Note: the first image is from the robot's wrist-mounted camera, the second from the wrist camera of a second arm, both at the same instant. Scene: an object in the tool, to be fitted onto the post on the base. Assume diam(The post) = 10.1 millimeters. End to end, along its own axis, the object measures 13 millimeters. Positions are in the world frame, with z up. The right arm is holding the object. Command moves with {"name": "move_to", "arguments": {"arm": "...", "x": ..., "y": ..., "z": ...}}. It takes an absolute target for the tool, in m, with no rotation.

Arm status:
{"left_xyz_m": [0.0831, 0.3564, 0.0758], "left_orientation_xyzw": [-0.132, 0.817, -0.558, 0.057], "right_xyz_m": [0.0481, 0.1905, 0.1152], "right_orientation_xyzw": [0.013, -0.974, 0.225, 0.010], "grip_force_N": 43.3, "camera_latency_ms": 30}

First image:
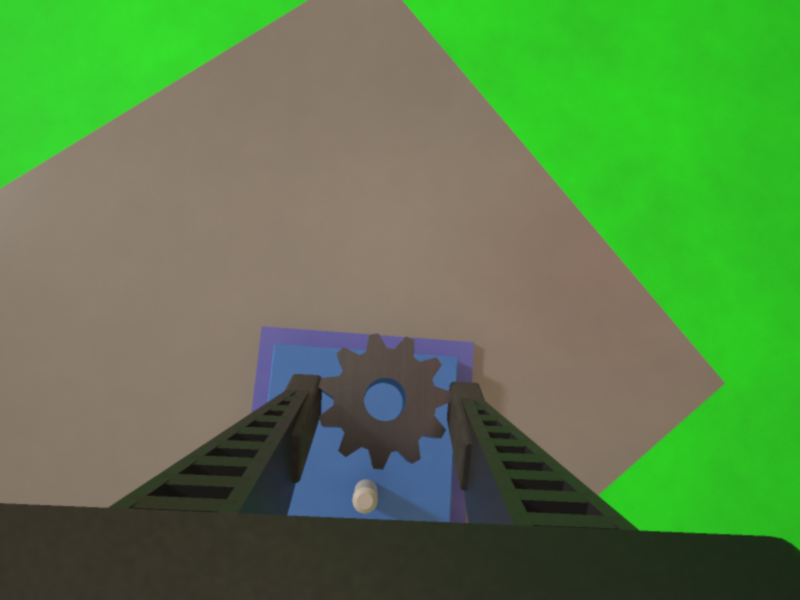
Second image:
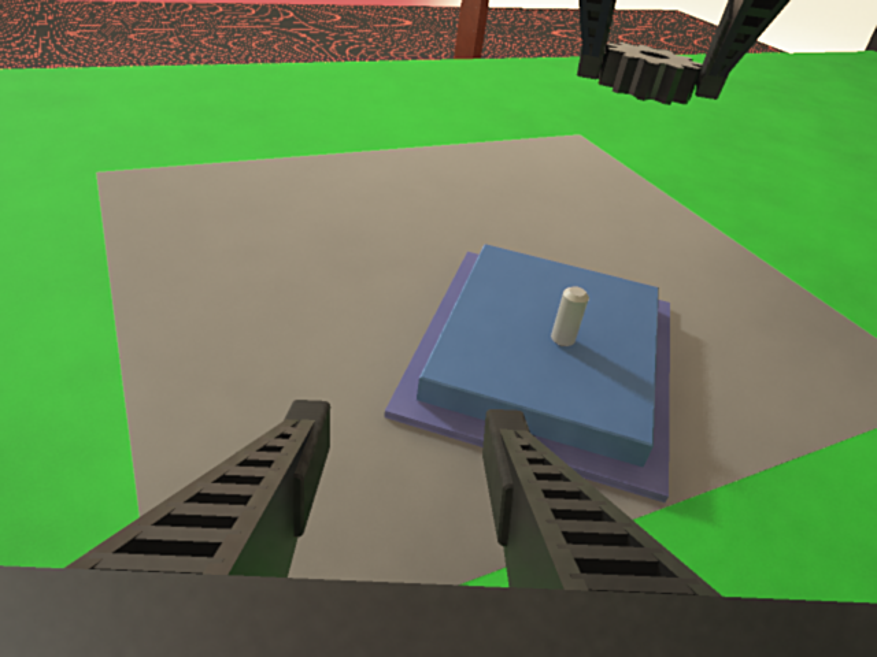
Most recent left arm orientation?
[-0.132, 0.817, -0.558, 0.057]

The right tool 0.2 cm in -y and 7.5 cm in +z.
{"name": "move_to", "arguments": {"arm": "right", "x": 0.0481, "y": 0.1885, "z": 0.1902}}
